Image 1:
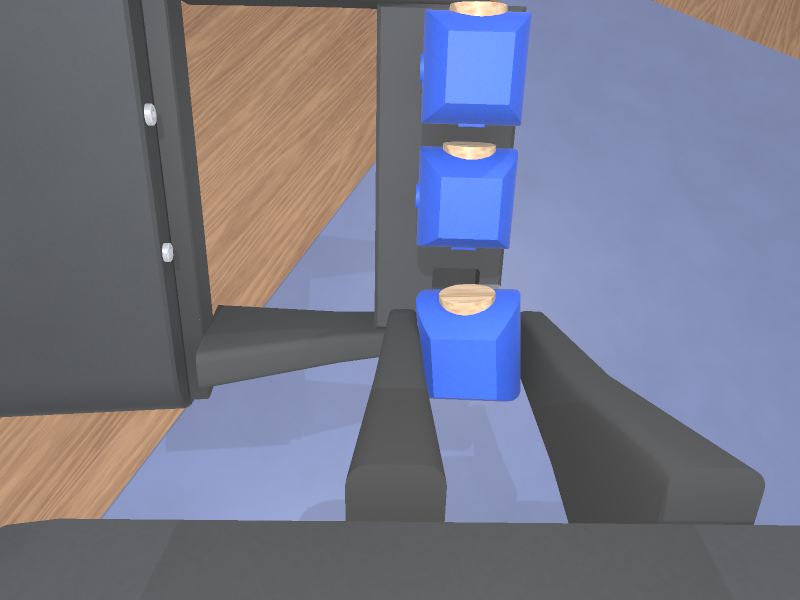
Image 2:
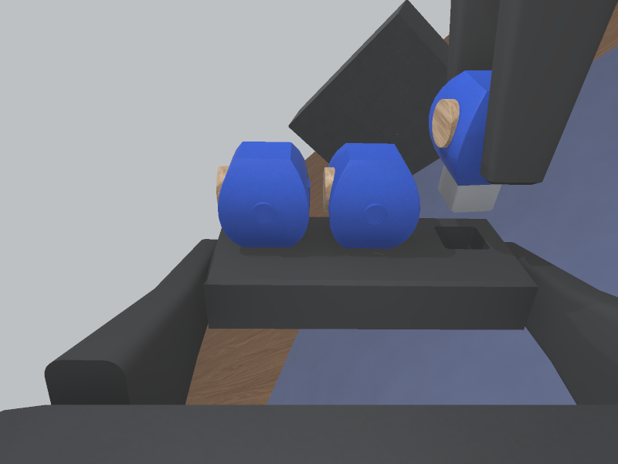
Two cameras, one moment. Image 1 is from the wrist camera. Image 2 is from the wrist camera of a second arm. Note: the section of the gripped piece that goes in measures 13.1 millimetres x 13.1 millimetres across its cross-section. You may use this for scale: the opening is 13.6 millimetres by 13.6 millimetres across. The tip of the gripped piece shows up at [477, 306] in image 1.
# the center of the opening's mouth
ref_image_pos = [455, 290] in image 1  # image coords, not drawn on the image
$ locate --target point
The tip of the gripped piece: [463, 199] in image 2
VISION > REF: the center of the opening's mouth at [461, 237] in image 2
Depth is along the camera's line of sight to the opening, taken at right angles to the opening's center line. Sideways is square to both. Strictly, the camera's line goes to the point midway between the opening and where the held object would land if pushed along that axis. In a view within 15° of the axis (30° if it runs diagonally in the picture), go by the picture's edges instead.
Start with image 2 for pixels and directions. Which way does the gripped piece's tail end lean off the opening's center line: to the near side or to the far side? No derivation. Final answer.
Near side
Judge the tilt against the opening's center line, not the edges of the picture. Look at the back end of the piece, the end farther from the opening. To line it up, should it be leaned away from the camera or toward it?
Away
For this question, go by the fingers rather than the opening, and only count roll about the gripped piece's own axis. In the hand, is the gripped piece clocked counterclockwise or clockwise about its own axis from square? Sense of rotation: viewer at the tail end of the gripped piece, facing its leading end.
Counterclockwise
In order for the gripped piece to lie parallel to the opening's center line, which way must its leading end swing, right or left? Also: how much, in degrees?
4° right
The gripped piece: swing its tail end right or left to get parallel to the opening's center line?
Left
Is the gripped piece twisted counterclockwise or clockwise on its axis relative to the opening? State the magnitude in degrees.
6° counterclockwise
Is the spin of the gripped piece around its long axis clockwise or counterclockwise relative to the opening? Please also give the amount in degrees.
6° counterclockwise
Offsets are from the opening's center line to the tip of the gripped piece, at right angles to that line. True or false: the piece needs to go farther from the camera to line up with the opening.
False
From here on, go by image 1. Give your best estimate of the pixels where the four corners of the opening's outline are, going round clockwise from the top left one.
[432, 267], [480, 268], [476, 312], [430, 311]
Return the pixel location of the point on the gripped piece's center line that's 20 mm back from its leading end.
[470, 336]
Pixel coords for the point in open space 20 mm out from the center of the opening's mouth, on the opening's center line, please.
[459, 317]
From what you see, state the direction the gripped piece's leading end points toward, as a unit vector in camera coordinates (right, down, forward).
[0.20, -0.35, 0.92]
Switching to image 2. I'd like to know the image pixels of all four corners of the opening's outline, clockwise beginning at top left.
[433, 226], [475, 226], [491, 249], [445, 249]
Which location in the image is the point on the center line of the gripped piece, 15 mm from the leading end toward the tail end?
[477, 156]
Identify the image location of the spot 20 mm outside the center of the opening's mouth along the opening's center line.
[474, 177]
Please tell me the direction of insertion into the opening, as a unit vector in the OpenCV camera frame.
[-0.02, 0.87, 0.50]
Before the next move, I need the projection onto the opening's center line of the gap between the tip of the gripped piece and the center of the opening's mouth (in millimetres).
10.3
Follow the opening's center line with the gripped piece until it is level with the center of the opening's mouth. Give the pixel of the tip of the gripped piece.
[457, 228]
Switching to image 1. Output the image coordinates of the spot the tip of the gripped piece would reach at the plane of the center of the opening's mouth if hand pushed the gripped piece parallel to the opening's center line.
[473, 293]
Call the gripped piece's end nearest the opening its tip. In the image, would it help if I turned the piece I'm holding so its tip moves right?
No
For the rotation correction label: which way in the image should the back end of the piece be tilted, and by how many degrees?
Right, 10°
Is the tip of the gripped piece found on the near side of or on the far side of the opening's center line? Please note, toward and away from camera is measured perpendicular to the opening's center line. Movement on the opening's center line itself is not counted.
Far side
